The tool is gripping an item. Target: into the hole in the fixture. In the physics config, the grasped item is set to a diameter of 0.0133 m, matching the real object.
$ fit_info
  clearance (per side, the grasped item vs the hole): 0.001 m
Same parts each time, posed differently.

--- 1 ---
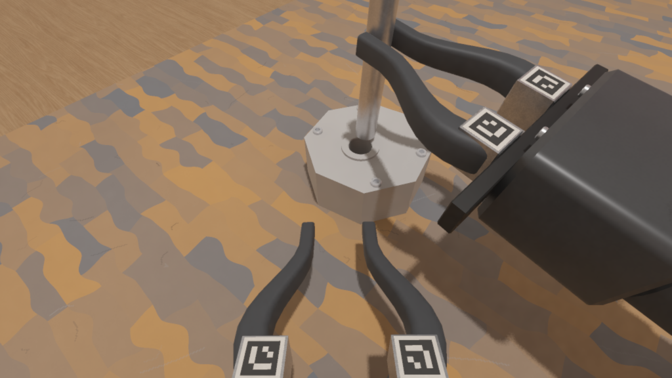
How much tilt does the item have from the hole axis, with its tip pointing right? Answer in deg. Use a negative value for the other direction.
-2

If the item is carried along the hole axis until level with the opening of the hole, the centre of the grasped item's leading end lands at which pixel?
(364, 138)

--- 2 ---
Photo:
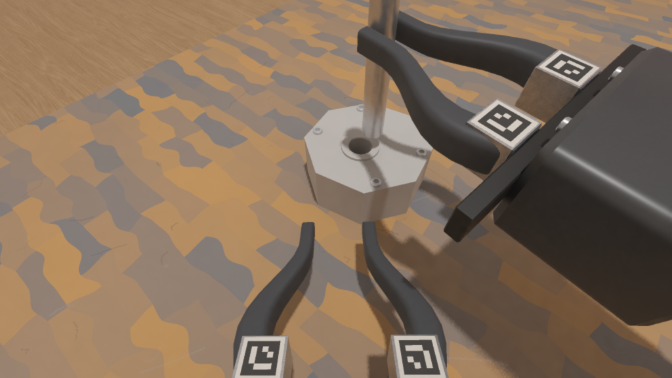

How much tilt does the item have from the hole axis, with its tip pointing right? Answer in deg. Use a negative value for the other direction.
1

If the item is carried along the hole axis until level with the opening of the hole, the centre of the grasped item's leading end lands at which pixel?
(371, 143)

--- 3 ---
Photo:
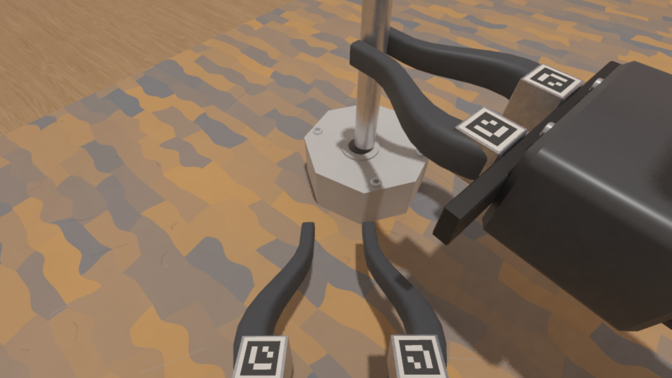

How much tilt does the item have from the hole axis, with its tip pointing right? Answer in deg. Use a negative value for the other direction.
0

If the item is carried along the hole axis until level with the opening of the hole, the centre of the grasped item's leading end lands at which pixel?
(364, 146)

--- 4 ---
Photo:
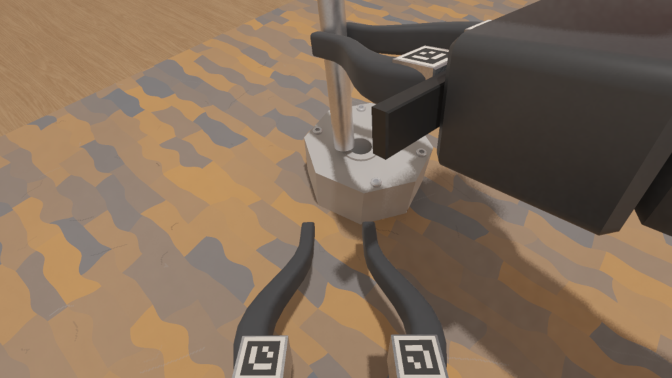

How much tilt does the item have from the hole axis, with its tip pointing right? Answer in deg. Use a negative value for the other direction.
6

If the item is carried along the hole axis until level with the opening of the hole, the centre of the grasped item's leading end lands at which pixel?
(344, 149)

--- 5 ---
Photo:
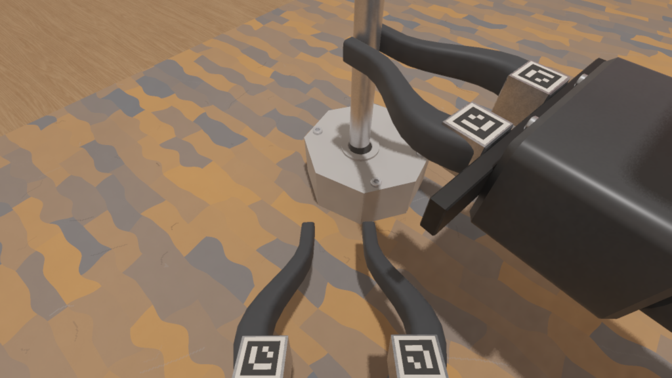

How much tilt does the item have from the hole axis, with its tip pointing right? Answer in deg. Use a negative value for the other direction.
0

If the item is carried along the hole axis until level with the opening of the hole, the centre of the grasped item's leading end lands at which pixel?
(359, 145)

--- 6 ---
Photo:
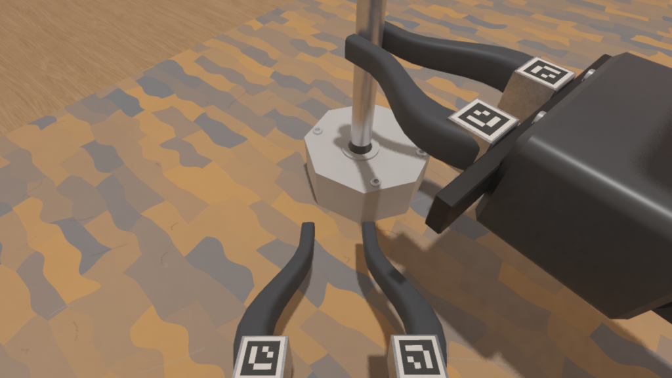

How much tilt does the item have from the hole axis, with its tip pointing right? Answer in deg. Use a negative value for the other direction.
0

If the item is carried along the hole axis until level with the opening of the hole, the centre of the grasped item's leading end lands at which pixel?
(360, 145)

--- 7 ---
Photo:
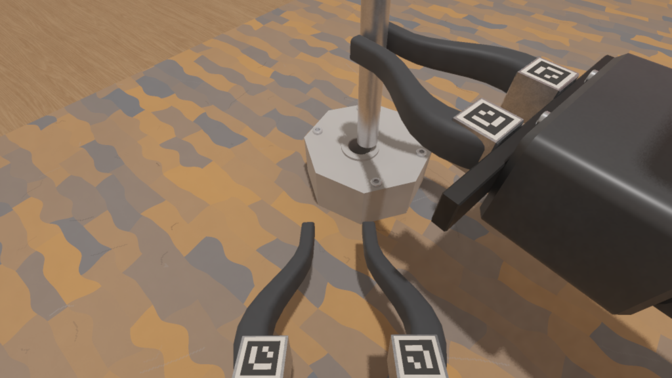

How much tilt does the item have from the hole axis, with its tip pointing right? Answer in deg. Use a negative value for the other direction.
2

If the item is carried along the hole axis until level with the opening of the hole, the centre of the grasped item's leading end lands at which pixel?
(366, 146)

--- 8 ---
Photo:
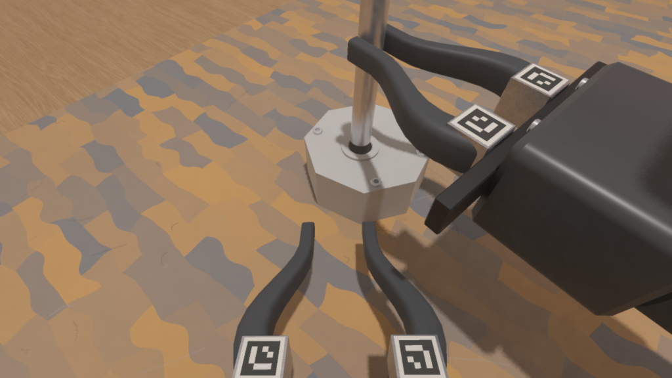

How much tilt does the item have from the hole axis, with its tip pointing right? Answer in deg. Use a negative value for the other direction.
-1

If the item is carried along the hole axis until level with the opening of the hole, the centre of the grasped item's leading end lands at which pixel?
(360, 142)
